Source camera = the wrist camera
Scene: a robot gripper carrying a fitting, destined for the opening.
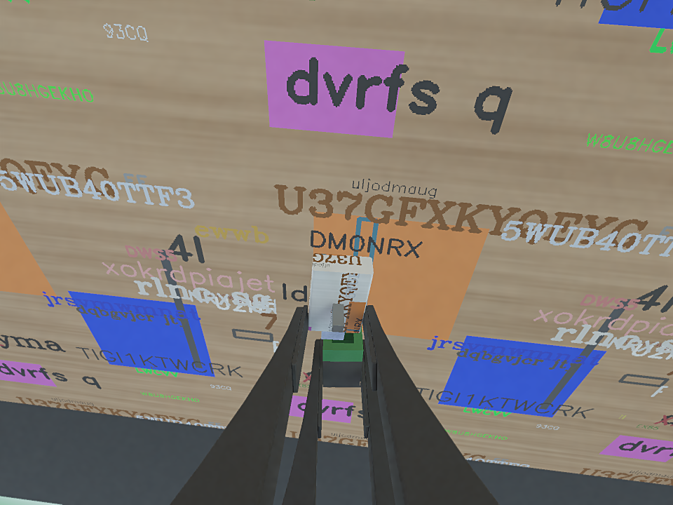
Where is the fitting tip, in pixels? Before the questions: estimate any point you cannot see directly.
(332, 333)
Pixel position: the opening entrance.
(342, 336)
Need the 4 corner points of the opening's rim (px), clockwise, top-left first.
(331, 330), (353, 330), (354, 343), (331, 343)
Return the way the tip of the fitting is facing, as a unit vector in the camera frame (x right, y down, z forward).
[-0.10, 0.74, 0.66]
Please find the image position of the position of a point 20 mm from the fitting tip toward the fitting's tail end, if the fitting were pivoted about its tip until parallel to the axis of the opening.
(333, 291)
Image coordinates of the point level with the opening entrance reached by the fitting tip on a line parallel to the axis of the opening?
(331, 355)
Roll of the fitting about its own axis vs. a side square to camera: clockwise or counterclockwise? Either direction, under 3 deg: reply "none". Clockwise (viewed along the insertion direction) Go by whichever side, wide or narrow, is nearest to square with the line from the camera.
counterclockwise
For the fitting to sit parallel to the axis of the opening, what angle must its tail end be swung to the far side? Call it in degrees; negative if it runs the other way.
3
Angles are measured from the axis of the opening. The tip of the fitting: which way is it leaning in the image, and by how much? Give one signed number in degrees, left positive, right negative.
5°
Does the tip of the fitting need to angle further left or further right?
Further right
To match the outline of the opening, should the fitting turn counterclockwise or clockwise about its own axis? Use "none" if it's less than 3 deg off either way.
none
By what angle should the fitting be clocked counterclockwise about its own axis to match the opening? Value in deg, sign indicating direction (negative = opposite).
0
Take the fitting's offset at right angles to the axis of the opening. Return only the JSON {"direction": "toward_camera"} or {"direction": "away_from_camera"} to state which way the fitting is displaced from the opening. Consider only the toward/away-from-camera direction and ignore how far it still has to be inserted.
{"direction": "toward_camera"}
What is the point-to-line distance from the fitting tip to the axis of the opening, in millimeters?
9.5 mm
